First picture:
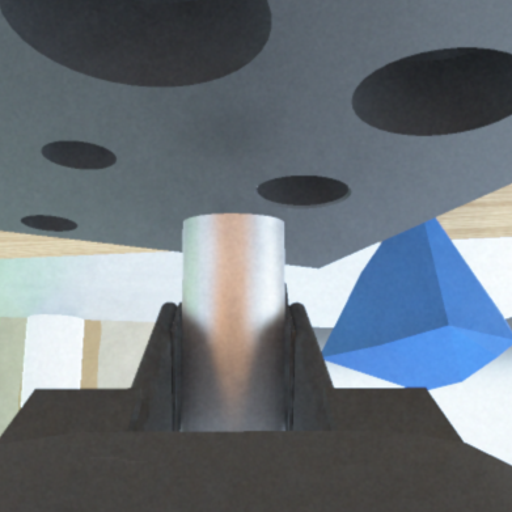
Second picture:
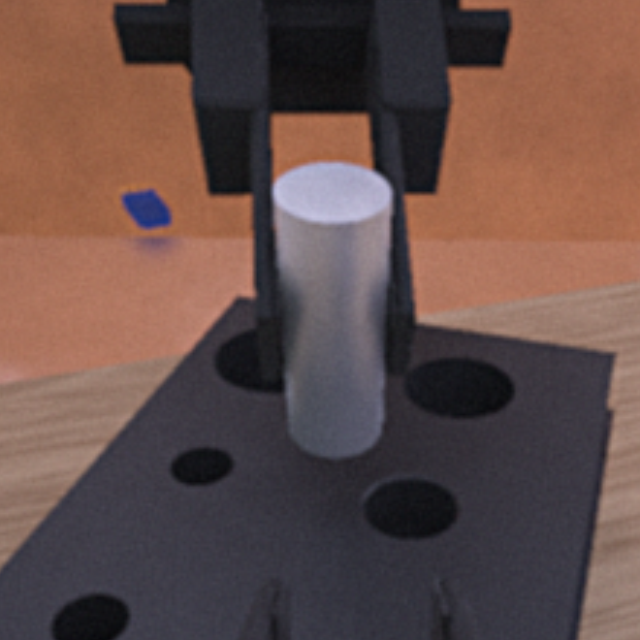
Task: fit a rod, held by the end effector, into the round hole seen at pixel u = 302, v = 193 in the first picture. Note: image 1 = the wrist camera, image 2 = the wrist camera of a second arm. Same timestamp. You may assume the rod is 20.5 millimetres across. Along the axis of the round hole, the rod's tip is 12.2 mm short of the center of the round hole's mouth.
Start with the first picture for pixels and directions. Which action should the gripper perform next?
Tilt the rod's back end 7.0° closer to the camera, pivoting on its tip. Shift the rod 14.7 mm right and 15.3 mm farther from the camera. Then slide it straight in.

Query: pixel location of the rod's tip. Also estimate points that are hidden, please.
x=233, y=223

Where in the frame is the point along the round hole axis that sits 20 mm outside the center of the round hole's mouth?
x=302, y=278

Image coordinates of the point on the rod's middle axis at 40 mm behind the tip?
x=232, y=424

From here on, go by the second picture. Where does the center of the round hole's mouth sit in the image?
x=410, y=505

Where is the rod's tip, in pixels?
x=335, y=425

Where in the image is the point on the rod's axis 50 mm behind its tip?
x=332, y=214

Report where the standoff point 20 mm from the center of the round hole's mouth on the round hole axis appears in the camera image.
x=413, y=431

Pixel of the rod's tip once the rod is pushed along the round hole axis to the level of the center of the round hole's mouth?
x=337, y=468

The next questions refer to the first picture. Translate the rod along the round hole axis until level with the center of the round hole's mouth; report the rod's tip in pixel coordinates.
x=235, y=167
